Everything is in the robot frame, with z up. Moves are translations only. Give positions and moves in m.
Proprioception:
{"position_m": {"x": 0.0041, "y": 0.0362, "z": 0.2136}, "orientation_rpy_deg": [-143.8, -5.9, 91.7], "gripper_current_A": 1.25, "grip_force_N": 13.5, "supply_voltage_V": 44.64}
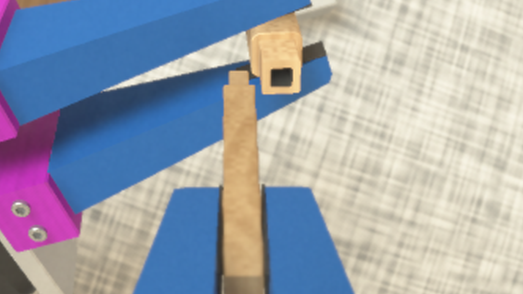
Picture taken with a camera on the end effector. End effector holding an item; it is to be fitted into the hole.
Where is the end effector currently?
{"x": 0.0041, "y": 0.0362, "z": 0.2136}
